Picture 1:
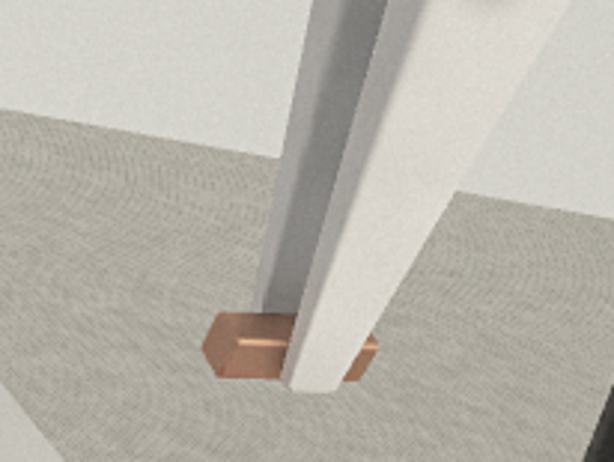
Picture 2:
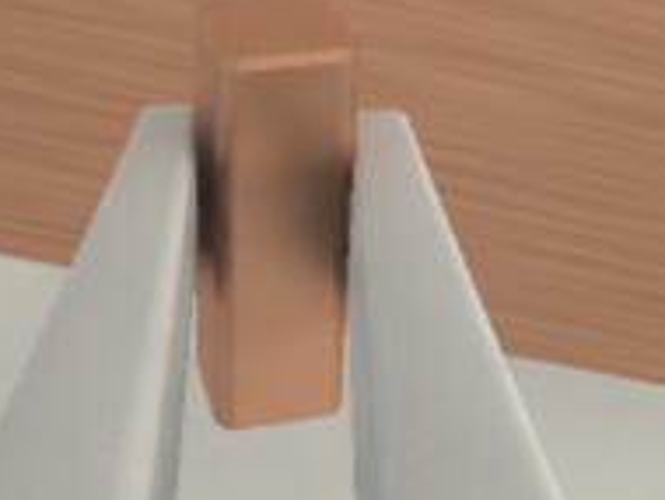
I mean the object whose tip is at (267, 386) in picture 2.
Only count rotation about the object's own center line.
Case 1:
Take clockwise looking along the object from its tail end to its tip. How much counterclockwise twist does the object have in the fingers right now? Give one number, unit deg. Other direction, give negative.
+14

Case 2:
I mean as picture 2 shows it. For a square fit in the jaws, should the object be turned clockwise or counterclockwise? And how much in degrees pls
clockwise, 14°

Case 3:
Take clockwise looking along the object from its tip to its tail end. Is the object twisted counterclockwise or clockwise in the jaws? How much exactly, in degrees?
clockwise, 14°

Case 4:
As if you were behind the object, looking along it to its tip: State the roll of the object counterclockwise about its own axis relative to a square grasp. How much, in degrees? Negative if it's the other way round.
+14
